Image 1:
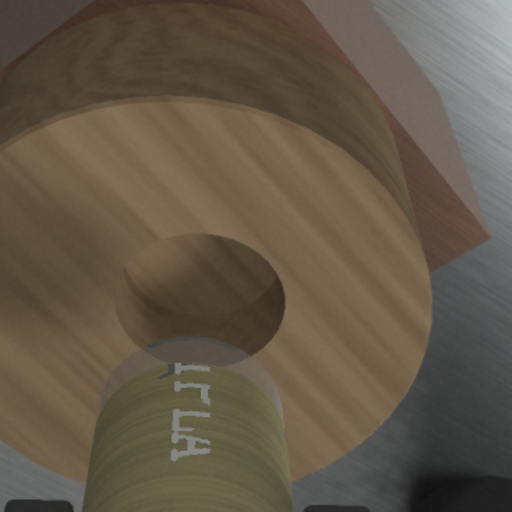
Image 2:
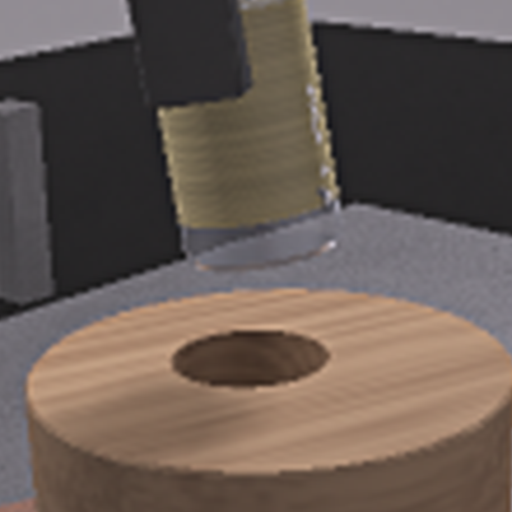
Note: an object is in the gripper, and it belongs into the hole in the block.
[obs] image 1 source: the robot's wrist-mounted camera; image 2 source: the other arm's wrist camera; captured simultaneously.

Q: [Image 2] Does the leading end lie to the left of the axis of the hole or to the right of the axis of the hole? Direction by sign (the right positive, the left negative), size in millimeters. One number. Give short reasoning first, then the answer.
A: Leading end at (265, 250), hole at (249, 357)
Gap along the axis ≈ 25.1 mm
Pushed straight in, it lands at (269, 359)
Its miss has a component of 19.5 px to the right
Scale that way ≈ 4.52 px/mm
Offset = 19.5 / 4.52 = 4.3 mm
Final answer: 4.3

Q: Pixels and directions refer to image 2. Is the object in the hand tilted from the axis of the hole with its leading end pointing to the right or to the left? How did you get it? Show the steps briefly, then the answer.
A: Leading end at (265, 250)
30 mm back along its center line: (241, 114)
If it were straight, that would be at (260, 114)
The difference has a component of 18.7 px to the left
At about 4.75 px/mm, that's 18.7 / 4.75 = 3.9 mm
Its tail end leans asin(3.9 / 30) = 7° that way, so its leading end points to the right
Final answer: right

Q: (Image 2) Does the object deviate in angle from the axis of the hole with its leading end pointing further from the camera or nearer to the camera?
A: nearer

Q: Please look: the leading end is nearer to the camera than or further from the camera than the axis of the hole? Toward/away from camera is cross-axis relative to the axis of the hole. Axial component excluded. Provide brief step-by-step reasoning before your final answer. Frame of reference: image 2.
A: Image 2: leading end at (265, 250), hole at (249, 357)
Image 1: leading end at (190, 409), hole at (199, 303)
Let g be the gap along the axis, d the offset away from image 2's camera, and s the offset to the right in image 2
s ≈ 4.3 mm
In image 2 it looks 22.8 mm out along the axis: 0.93 g + 0.36 d = 22.8
In image 1 it looks -0.6 mm across the axis (right is positive): 0.97 d + 0.23 s = -0.6
Solving: g = 25.2 mm, d = -1.6 mm
Final answer: nearer
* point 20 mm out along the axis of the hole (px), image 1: (195, 371)
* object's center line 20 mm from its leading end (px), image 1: (188, 483)
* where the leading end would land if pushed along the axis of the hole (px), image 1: (195, 320)

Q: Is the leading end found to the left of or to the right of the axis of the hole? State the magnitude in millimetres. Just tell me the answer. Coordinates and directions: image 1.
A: left, 0.6 mm

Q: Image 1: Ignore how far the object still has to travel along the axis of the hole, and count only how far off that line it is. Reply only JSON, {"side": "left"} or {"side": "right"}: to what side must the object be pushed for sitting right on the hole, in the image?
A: {"side": "right"}
